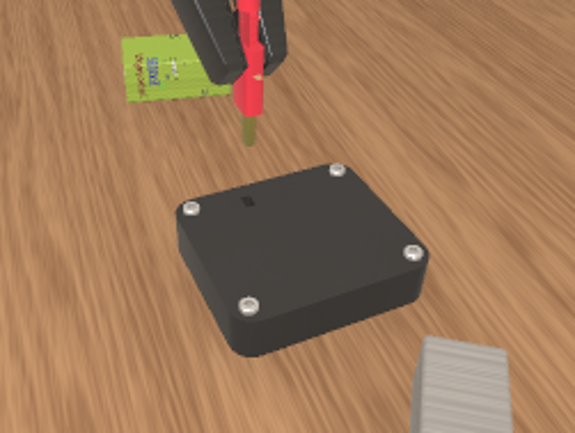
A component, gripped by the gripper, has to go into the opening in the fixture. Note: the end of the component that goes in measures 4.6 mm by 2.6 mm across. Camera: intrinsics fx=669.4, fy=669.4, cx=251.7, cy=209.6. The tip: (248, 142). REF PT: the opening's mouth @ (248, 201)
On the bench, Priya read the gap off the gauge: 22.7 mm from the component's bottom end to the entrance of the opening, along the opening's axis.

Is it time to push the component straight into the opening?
Yes. It's lined up and straight, so push it straight in.

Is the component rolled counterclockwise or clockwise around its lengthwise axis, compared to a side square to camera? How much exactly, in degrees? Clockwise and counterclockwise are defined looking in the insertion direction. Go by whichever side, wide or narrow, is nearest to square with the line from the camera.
Can't tell exactly from this view: somewhere between 5.0 deg counterclockwise and 64.0 deg counterclockwise. I'd look again from closer, or from another side.

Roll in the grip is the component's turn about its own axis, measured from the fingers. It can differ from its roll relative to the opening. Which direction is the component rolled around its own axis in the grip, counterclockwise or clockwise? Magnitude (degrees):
Hard to tell from this view: probably between 32.0 deg clockwise and 27.0 deg counterclockwise. I'd look again from closer, or from another side.
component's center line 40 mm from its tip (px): (248, 13)
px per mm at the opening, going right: 3.1
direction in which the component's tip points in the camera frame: [-0.01, 0.78, 0.63]
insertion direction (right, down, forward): [-0.01, 0.77, 0.63]
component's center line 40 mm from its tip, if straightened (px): (248, 13)
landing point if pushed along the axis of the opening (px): (247, 201)
